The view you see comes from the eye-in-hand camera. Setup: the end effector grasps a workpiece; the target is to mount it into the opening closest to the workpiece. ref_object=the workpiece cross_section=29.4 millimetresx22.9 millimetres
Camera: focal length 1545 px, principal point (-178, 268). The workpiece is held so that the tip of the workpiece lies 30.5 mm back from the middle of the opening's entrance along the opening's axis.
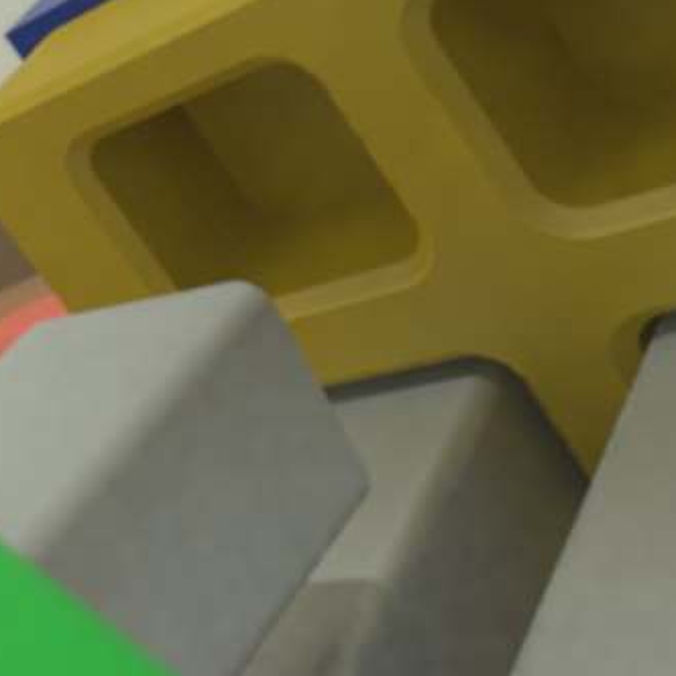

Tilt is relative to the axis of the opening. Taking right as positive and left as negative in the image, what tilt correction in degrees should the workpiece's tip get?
-5°

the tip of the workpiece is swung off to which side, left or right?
right

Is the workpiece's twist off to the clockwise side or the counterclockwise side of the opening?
clockwise

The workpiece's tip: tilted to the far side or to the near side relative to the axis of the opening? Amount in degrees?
far side, 1 degree

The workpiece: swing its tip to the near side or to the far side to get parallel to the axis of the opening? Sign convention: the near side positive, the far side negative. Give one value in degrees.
1

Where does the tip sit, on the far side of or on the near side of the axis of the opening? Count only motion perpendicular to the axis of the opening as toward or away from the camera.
near side
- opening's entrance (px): (237, 207)
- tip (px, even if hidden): (191, 403)
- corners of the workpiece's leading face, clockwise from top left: (28, 327), (260, 279), (377, 489), (134, 505)
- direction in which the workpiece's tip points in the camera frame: [0.63, -0.53, 0.57]
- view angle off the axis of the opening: 43 degrees
